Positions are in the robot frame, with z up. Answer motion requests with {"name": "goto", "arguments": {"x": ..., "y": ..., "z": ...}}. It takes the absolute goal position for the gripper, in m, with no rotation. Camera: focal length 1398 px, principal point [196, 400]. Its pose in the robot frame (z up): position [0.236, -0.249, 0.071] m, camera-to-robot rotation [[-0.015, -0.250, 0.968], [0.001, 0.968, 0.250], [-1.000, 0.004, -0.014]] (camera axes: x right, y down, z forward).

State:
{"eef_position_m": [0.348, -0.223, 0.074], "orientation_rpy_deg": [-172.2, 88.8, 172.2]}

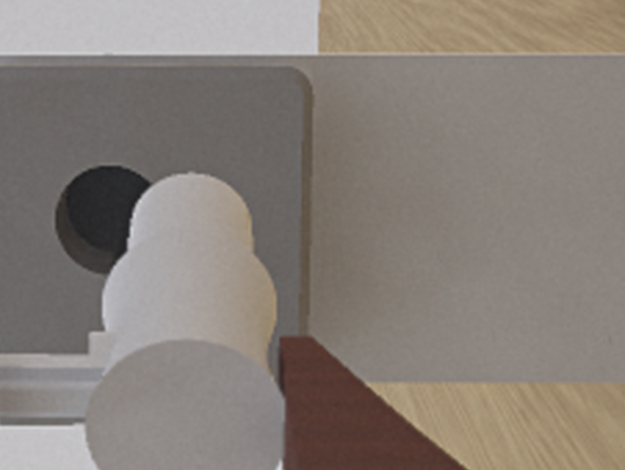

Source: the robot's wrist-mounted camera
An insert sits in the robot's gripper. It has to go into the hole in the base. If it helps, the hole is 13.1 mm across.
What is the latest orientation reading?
[-172.2, 88.8, 172.2]
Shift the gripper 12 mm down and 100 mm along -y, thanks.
{"name": "goto", "arguments": {"x": 0.348, "y": -0.323, "z": 0.062}}
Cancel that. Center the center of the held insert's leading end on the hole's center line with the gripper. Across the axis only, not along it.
{"name": "goto", "arguments": {"x": 0.348, "y": -0.220, "z": 0.083}}
